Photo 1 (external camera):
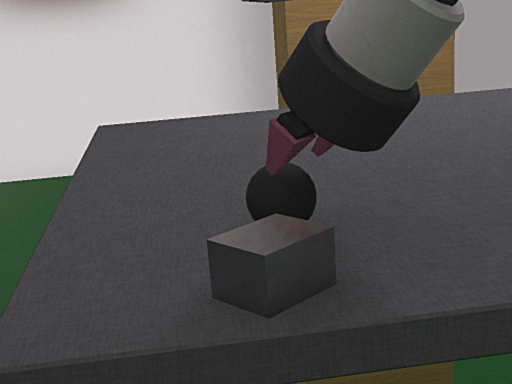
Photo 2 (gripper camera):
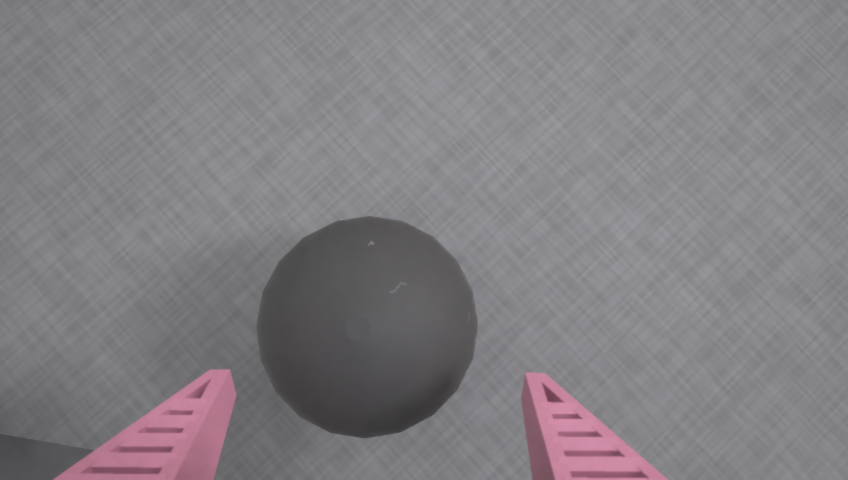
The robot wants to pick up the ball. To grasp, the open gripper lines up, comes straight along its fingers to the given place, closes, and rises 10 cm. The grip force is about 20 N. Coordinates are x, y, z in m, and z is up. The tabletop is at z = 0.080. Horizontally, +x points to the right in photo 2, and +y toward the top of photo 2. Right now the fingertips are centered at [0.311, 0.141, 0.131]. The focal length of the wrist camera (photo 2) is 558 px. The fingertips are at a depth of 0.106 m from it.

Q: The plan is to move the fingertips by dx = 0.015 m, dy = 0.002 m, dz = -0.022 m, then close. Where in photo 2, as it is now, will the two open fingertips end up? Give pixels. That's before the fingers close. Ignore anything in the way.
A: [329, 359] and [569, 362]

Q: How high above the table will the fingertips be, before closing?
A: 0.030 m

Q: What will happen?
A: A finger hits the ball on the way in.
